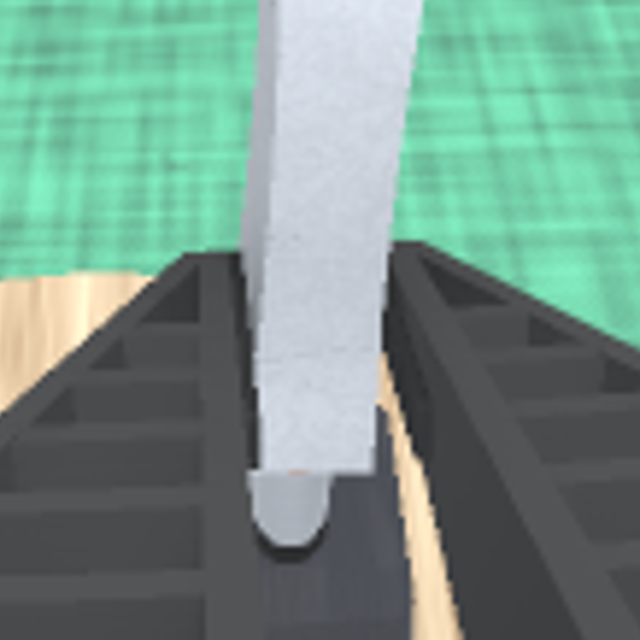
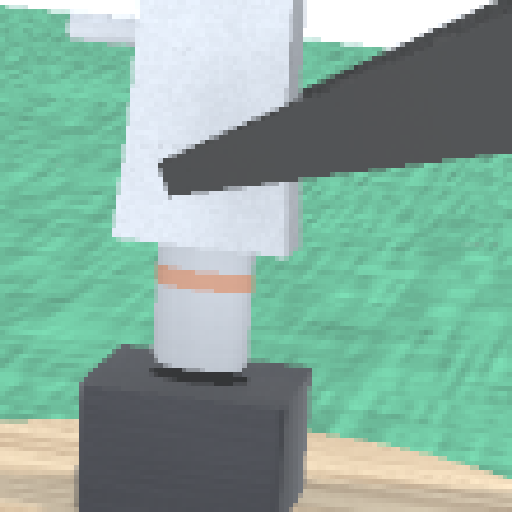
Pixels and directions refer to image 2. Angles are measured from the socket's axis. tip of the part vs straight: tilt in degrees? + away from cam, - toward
-4°
